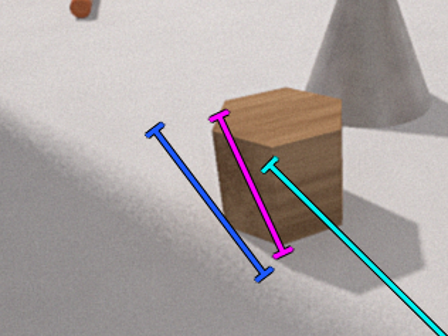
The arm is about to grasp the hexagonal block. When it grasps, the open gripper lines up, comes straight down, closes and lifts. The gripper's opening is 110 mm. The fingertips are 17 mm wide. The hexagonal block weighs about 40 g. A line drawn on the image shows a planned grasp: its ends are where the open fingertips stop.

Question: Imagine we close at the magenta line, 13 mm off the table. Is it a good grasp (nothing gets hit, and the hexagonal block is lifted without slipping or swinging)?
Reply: Yes.
